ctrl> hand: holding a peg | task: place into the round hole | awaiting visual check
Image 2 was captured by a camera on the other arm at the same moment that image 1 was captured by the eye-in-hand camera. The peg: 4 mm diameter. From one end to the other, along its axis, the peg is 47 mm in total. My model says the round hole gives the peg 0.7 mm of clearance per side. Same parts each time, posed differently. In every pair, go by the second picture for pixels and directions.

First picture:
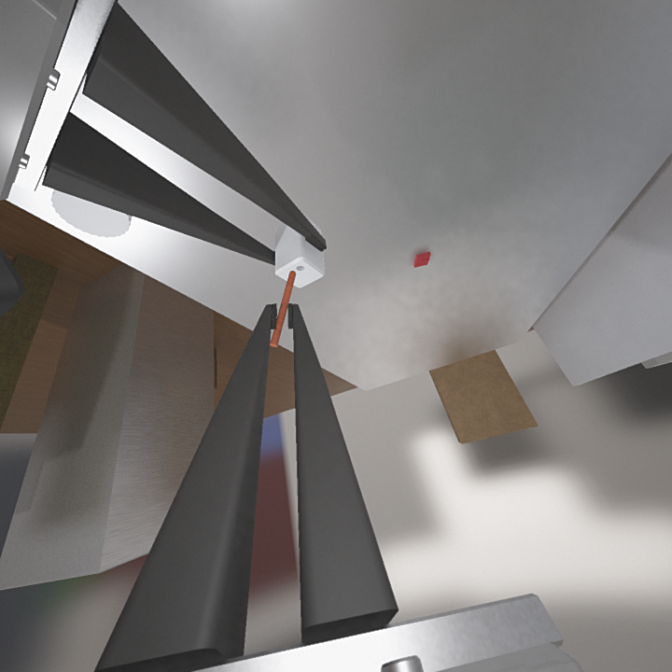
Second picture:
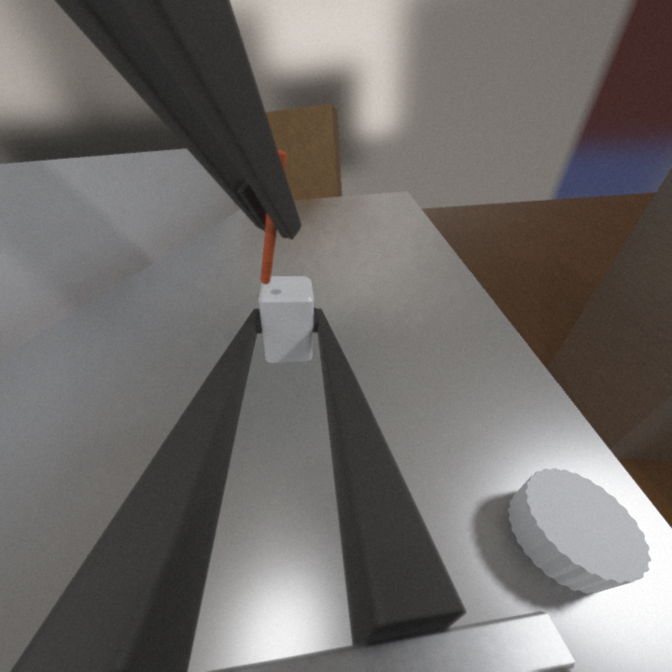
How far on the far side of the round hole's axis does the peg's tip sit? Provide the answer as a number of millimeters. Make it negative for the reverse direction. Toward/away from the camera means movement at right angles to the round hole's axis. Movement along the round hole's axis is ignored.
-10.0
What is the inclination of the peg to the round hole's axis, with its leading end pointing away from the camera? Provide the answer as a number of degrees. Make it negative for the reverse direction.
10
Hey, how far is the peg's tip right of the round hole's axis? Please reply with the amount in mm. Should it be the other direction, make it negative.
-4.3
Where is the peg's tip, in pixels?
[265, 283]
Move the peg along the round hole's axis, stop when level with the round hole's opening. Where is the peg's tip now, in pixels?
[267, 303]

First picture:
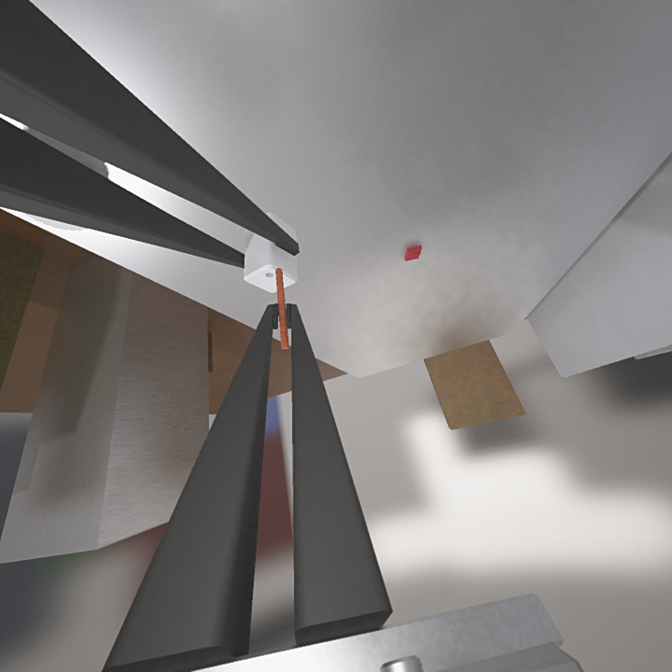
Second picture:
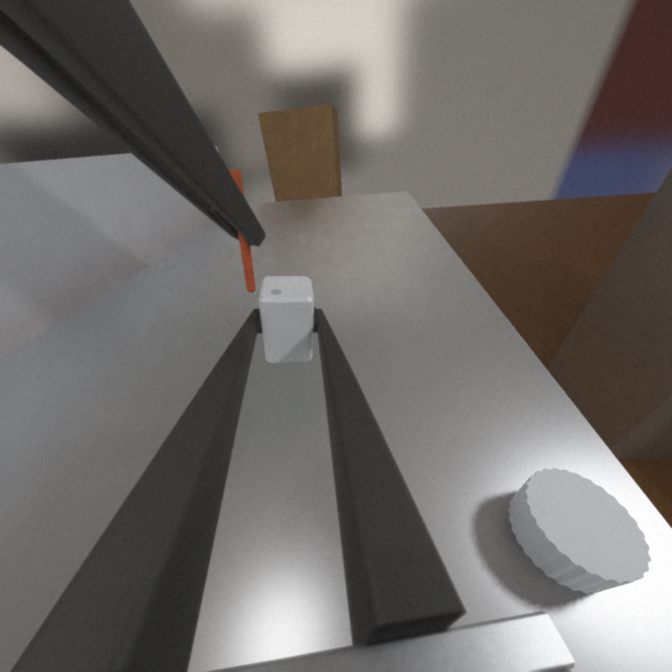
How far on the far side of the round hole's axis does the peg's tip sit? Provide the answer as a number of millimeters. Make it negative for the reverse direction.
-1.6
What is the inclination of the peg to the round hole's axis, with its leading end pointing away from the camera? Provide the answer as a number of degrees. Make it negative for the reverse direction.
-4
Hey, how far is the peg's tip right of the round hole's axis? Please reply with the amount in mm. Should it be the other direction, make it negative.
-10.8
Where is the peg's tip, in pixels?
[251, 292]
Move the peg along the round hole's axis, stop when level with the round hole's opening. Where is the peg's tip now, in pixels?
[252, 294]

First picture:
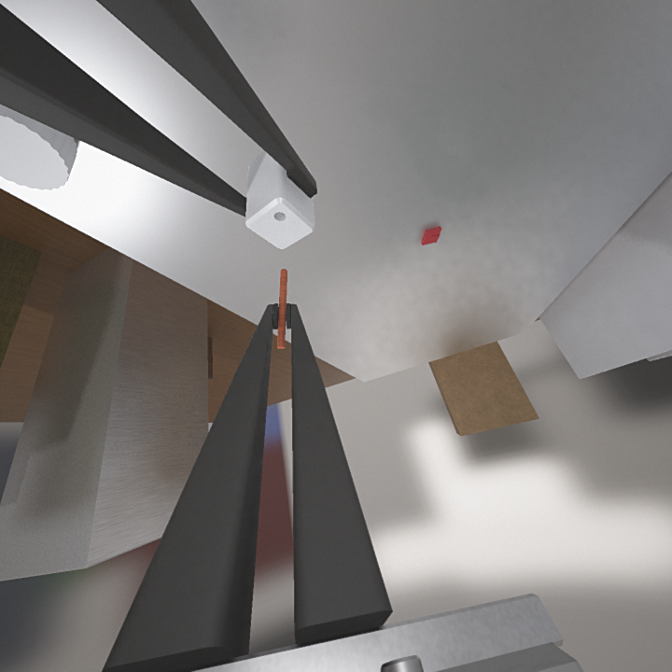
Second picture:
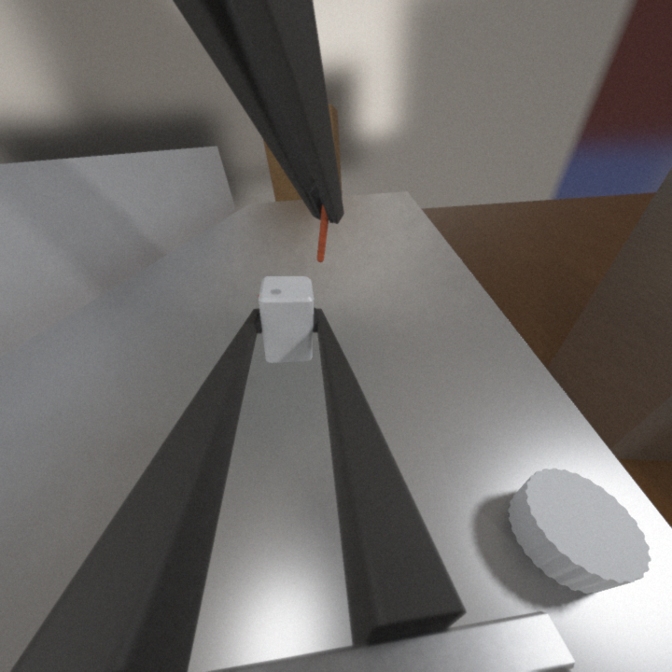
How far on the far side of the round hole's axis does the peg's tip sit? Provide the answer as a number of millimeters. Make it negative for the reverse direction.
26.2
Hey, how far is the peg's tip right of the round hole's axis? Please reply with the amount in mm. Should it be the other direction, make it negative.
22.5
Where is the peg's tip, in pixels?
[320, 262]
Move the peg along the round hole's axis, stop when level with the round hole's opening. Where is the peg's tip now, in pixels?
[319, 269]
